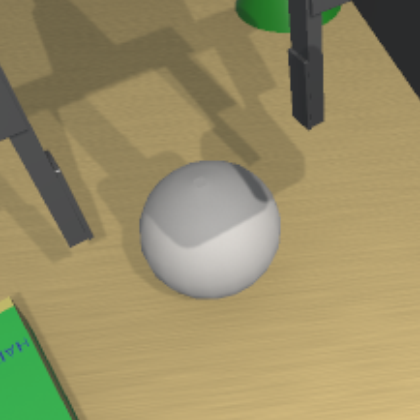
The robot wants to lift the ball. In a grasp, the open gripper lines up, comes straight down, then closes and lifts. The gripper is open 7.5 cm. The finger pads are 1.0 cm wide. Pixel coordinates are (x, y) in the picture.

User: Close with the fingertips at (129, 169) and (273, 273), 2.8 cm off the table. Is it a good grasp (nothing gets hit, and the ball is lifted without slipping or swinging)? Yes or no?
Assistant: Yes
